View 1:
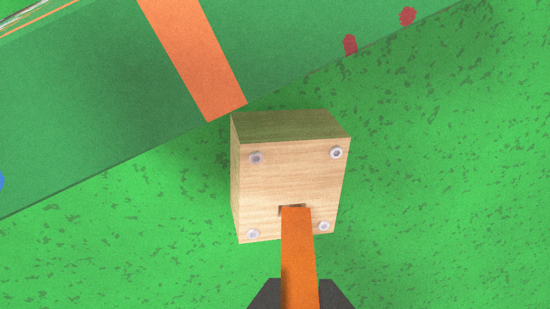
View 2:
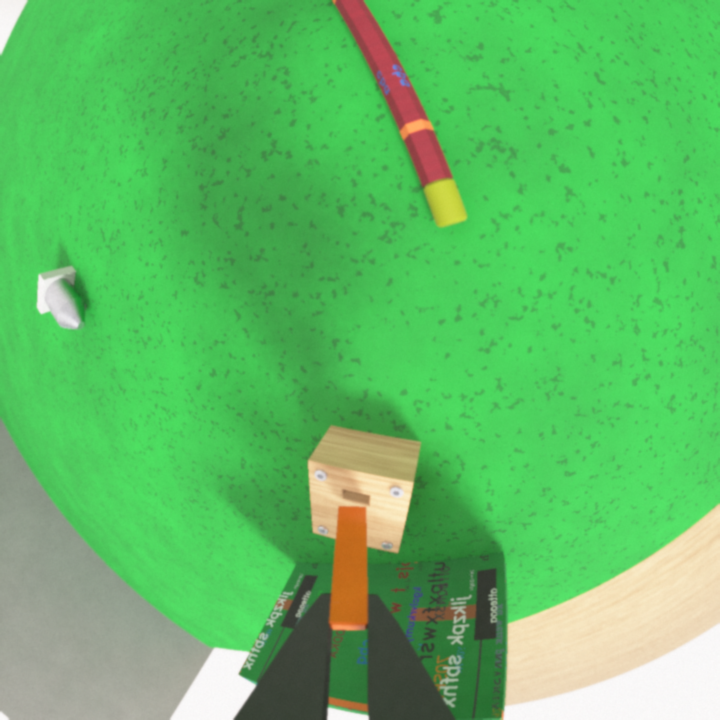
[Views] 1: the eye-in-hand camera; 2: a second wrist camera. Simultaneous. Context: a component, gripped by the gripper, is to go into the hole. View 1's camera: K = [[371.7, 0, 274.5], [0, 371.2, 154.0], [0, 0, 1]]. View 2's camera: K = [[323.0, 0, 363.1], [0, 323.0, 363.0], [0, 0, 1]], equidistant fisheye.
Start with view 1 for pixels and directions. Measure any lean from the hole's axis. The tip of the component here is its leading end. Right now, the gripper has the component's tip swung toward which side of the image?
Right
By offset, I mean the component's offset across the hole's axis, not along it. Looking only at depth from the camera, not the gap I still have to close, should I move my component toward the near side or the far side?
Toward the far side.
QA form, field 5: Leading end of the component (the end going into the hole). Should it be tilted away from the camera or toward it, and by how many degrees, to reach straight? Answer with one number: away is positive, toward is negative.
-5°
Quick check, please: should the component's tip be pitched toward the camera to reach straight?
Yes
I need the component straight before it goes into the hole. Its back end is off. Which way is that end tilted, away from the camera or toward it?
Toward the camera.
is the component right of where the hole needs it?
yes
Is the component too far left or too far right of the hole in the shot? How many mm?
Right, 1.0 mm
